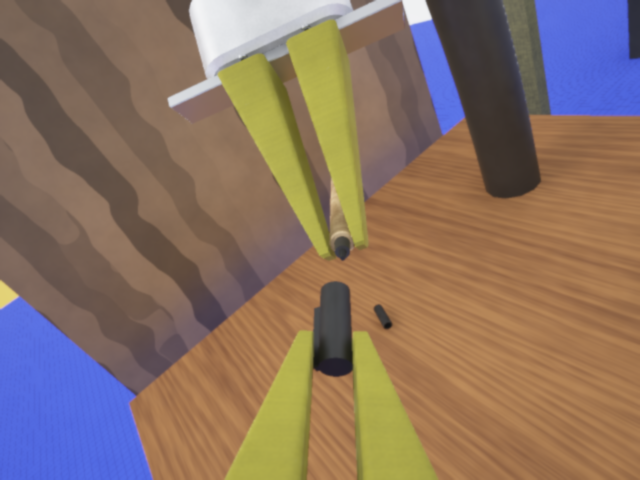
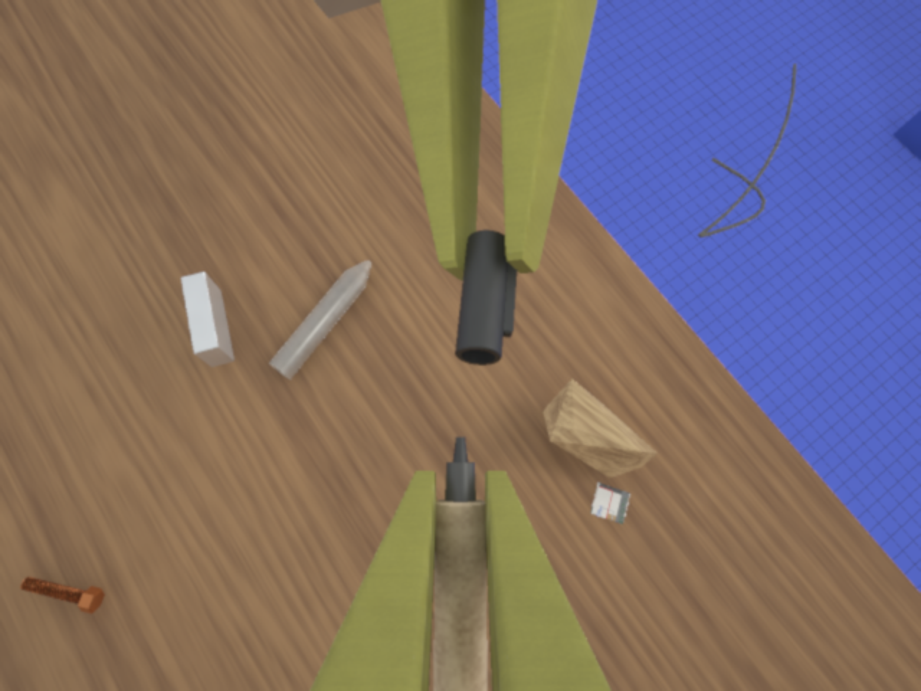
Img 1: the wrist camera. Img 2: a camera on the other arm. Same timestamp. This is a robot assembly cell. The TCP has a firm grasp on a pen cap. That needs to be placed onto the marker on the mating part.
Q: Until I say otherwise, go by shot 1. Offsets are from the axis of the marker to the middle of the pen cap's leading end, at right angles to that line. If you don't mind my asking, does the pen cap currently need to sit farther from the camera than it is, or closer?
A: closer
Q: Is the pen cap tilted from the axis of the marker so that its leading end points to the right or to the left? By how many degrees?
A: 0°
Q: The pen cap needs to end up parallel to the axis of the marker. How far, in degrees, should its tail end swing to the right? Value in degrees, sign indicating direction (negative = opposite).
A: 0
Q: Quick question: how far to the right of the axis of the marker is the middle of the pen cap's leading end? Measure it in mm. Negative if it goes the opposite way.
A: -3.3
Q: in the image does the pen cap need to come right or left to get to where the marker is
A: right
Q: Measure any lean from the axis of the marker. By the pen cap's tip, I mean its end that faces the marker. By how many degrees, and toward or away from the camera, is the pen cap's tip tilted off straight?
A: 16 degrees, toward the camera.
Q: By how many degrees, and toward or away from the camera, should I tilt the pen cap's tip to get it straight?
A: 16 degrees, away from the camera.
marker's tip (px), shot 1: [342, 258]
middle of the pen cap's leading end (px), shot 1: [335, 290]
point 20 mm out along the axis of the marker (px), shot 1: [343, 283]
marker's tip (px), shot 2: [460, 437]
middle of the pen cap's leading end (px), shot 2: [478, 356]
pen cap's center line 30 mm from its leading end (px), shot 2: [487, 253]
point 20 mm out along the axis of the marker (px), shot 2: [460, 353]
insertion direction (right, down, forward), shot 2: [0.00, 0.99, -0.16]
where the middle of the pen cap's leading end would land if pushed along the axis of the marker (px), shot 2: [478, 437]
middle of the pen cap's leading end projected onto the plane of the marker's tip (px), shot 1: [335, 266]
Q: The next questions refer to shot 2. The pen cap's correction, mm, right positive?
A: -4.3 mm
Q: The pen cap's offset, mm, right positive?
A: 4.3 mm
